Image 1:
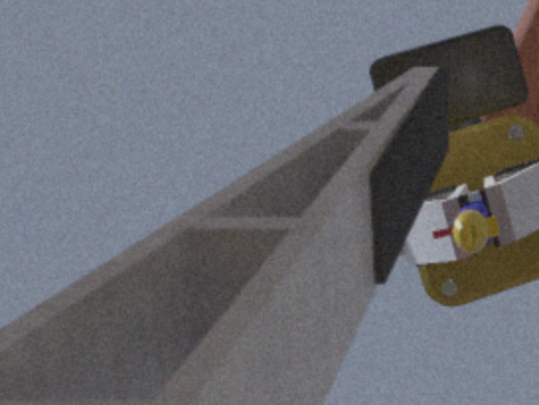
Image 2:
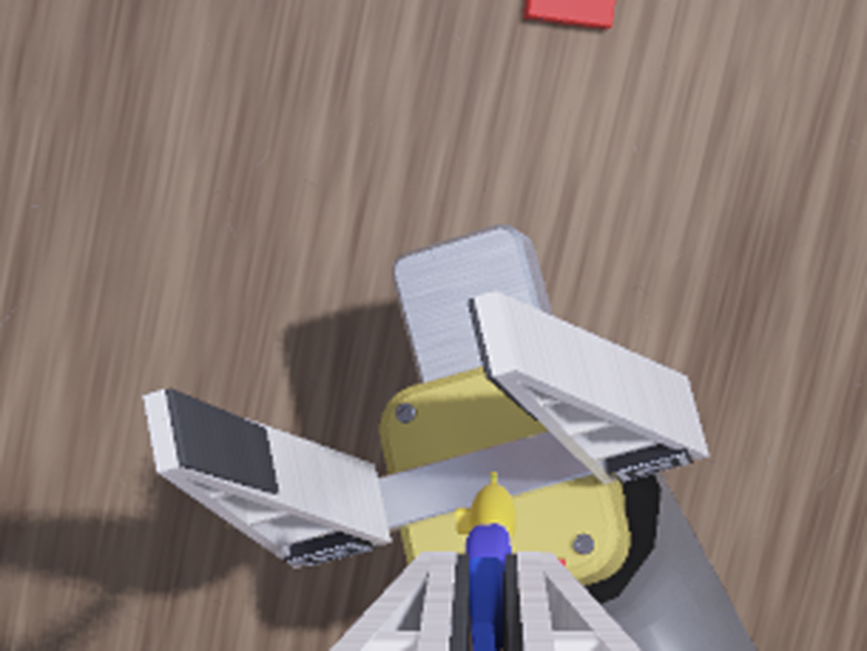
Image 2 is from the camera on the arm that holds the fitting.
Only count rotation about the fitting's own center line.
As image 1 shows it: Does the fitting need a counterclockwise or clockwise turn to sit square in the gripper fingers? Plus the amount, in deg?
Counterclockwise, 5°
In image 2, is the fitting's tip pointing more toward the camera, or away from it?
Away
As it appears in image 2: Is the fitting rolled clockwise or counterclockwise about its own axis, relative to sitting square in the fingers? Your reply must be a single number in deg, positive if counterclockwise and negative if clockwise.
5
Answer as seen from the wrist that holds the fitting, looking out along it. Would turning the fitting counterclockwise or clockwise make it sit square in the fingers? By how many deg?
Clockwise, 5°
